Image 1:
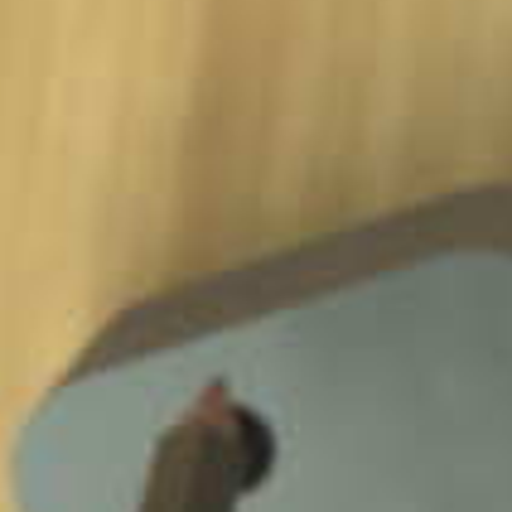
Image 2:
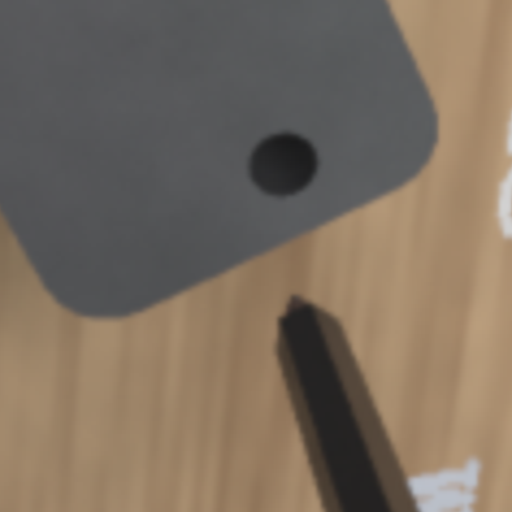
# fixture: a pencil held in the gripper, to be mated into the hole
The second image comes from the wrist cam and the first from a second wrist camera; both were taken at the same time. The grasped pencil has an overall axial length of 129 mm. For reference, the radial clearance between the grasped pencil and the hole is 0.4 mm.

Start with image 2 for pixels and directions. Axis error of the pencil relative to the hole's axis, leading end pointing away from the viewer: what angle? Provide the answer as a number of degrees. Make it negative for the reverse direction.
13.5
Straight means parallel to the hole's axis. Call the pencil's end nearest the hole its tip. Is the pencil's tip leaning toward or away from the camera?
It's leaning away from the camera.
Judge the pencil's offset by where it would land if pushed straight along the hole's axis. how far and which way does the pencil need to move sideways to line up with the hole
3 mm right
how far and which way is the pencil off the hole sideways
3 mm left
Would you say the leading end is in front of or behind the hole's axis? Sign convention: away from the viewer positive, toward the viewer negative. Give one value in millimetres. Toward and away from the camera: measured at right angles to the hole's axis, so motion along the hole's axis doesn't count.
9
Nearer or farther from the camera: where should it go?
nearer
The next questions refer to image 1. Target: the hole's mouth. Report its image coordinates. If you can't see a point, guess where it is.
x=227, y=449
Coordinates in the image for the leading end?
x=220, y=376
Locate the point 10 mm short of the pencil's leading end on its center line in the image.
x=205, y=438
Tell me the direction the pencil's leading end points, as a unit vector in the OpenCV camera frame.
[0.20, -0.38, 0.90]
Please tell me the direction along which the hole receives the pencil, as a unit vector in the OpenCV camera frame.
[0.23, -0.15, 0.96]
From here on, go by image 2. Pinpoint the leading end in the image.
x=293, y=297
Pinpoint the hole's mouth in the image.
x=283, y=164
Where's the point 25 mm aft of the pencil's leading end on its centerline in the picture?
x=320, y=370
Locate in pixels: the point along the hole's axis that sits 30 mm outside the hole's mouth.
x=322, y=297
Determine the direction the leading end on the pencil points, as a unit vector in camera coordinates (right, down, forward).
[-0.20, -0.07, 0.98]
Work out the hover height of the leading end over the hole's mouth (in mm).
14
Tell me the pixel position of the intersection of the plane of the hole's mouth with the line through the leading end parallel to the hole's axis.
x=277, y=237
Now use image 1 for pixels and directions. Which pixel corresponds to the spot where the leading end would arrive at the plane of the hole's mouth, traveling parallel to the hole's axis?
x=241, y=339
